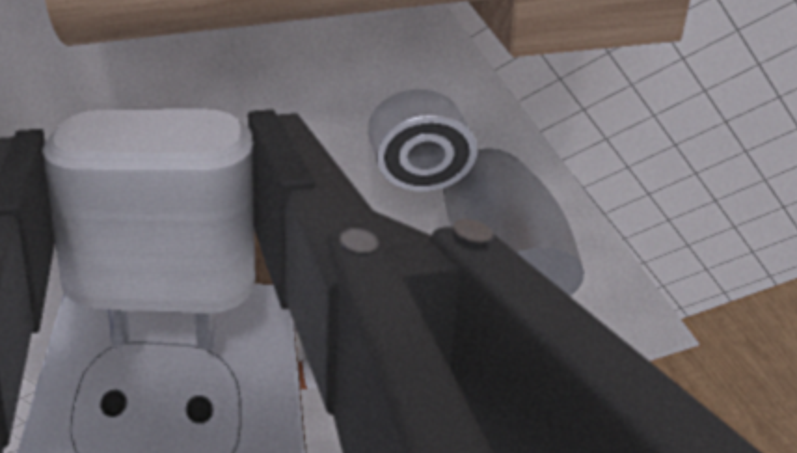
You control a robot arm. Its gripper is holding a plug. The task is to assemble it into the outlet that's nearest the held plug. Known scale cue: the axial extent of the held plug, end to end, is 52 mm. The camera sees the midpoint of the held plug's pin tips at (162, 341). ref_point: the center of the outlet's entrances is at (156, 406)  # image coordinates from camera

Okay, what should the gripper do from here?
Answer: Tilt the plug's rear end 10 deg to the near side, pivoting on its tip. Move the plug 3.2 mm left and 6.2 mm to the near side. Then push it straight in.

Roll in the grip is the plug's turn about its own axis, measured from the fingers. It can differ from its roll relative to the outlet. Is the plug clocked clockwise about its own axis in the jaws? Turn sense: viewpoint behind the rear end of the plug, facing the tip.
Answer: Yes

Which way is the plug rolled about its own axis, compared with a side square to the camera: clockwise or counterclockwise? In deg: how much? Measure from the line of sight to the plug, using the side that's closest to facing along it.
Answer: 10 deg clockwise
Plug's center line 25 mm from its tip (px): (155, 245)
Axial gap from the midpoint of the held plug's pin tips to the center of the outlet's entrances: 12.1 mm
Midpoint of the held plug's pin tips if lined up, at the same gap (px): (151, 371)
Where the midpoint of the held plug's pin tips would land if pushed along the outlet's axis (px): (166, 376)
